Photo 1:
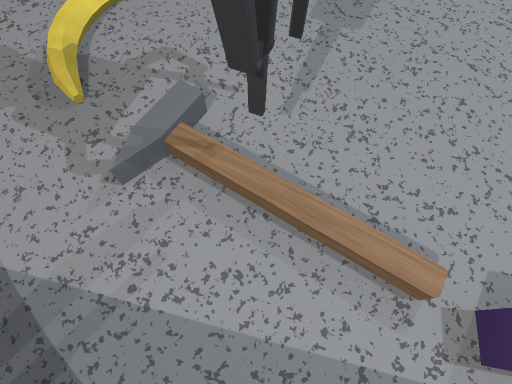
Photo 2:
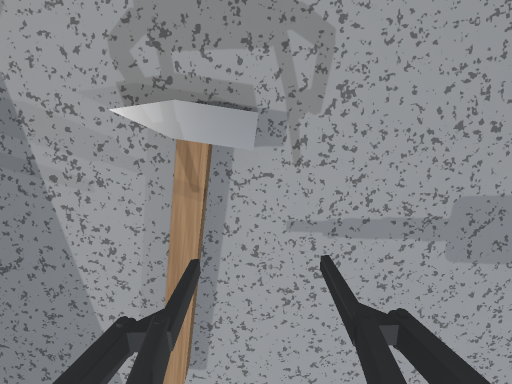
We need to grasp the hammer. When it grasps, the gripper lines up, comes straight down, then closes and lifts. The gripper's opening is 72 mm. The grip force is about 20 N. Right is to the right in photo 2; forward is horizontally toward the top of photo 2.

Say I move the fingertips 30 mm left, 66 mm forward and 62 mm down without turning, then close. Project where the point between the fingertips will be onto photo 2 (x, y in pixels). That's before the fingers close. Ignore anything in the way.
[219, 143]

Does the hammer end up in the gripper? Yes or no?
Yes

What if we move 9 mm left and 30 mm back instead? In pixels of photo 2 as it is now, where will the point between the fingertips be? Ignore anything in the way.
[245, 307]

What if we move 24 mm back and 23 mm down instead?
[259, 278]
